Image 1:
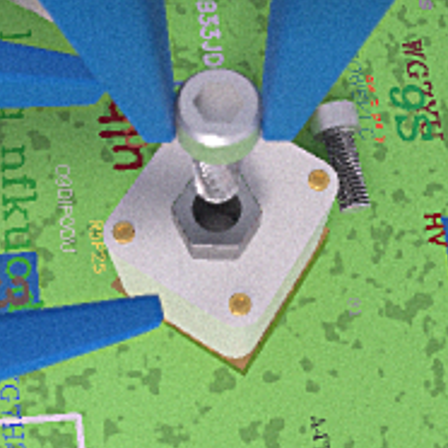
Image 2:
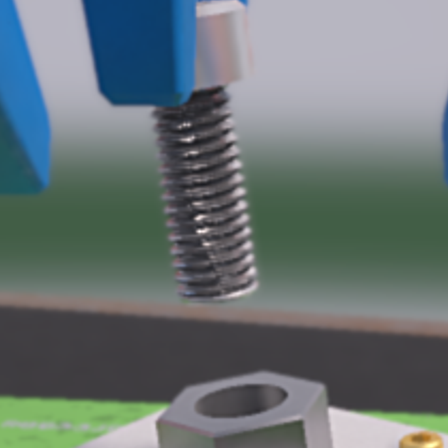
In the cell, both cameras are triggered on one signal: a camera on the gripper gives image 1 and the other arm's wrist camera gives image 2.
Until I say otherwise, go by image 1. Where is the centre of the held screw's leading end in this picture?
(216, 181)

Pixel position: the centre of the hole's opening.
(216, 208)

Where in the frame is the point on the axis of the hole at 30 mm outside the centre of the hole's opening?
(216, 150)

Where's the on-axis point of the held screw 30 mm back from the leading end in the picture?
(218, 111)

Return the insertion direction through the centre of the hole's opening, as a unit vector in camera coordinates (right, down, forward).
[0.00, 0.41, 0.91]

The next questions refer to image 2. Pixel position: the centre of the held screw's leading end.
(218, 293)

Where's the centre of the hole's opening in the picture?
(240, 400)

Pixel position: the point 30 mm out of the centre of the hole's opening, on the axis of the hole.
(204, 154)

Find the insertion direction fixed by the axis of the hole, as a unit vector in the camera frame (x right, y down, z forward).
[0.14, 0.96, 0.23]

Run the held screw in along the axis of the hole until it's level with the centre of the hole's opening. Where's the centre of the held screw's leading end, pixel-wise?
(234, 400)

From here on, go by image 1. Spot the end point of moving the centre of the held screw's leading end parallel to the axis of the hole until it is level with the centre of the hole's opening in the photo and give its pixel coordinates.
(216, 205)

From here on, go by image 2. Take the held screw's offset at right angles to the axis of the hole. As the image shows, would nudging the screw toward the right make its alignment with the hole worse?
No

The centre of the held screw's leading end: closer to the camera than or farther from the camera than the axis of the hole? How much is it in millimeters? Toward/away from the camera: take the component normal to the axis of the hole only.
farther, 0.3 mm
